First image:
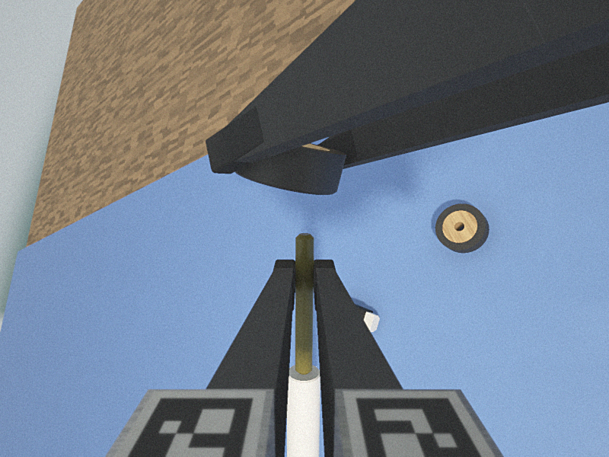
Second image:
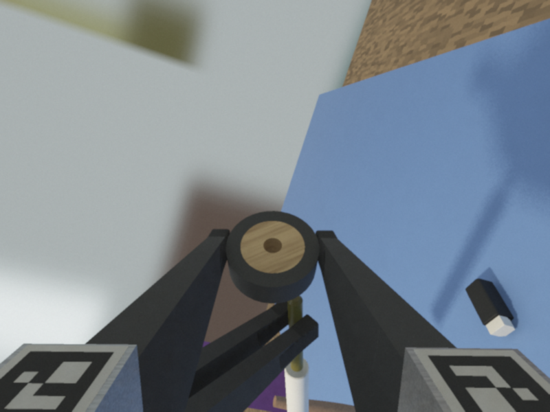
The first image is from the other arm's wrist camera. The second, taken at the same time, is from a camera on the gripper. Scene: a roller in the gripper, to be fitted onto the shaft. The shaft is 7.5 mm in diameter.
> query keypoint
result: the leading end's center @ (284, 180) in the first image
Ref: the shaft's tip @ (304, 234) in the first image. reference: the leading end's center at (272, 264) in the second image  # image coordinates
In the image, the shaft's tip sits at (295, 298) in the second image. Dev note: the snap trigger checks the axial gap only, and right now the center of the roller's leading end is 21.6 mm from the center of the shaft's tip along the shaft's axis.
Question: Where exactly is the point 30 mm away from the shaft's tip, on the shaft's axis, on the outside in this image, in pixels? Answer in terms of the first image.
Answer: (305, 157)

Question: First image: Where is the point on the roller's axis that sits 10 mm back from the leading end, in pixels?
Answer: (290, 153)

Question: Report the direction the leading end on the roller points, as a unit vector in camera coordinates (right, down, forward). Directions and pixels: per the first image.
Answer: [-0.22, 0.94, 0.27]

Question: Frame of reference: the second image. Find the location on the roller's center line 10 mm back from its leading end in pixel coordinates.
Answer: (272, 251)

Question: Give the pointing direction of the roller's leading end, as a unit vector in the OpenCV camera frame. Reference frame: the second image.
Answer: [-0.01, 0.68, 0.73]

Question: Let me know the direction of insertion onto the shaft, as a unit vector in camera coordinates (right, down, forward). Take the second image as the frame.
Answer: [0.05, 0.83, 0.56]

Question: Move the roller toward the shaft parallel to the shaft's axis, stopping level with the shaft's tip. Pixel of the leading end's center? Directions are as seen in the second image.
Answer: (274, 296)

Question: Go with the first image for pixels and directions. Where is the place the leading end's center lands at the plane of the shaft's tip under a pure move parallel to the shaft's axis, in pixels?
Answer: (284, 237)

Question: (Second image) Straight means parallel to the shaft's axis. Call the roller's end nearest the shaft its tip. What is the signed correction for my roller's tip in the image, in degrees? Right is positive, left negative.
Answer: 3.4°

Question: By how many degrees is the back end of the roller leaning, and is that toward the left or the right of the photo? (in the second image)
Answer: 3.4°, toward the right.

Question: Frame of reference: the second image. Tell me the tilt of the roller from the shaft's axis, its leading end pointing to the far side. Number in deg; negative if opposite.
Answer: 13.1

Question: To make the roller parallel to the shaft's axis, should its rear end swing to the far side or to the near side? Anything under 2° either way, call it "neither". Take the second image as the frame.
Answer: Far side

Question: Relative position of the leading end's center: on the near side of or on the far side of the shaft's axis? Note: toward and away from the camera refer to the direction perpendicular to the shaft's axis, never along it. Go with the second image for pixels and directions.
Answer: Far side

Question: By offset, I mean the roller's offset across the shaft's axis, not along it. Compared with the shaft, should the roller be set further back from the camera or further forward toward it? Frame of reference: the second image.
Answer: Further forward

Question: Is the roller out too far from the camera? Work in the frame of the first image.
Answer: No

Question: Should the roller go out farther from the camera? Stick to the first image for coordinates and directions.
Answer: Yes
